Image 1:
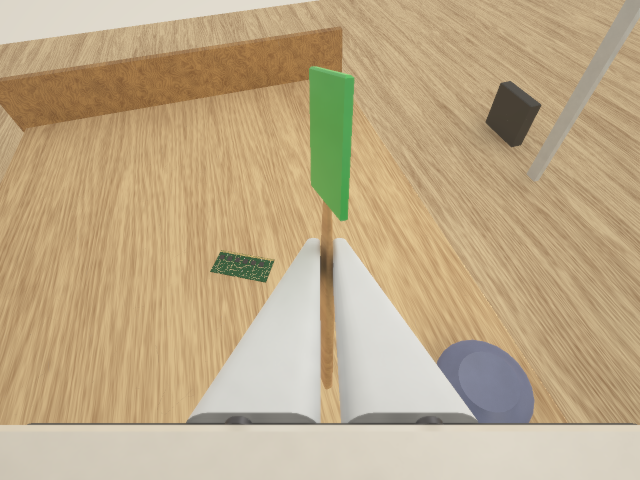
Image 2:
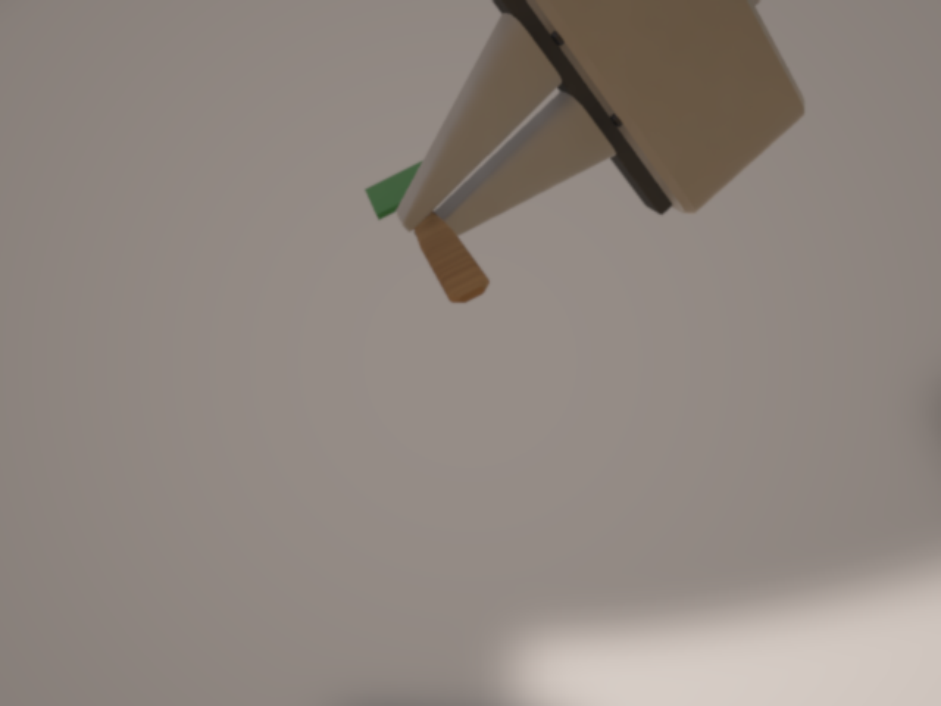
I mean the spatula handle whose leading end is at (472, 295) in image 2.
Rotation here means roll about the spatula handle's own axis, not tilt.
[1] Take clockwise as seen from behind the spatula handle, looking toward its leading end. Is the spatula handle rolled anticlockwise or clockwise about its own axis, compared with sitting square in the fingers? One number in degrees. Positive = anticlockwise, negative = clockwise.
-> 18

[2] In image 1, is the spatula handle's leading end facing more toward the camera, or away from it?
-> Away

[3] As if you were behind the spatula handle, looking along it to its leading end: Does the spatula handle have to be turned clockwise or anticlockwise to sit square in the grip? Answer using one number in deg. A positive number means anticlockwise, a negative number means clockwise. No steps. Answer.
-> -18

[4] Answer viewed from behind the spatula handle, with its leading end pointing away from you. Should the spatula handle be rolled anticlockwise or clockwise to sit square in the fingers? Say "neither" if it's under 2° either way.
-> Clockwise

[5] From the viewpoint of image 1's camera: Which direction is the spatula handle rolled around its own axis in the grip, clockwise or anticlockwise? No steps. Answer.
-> Anticlockwise
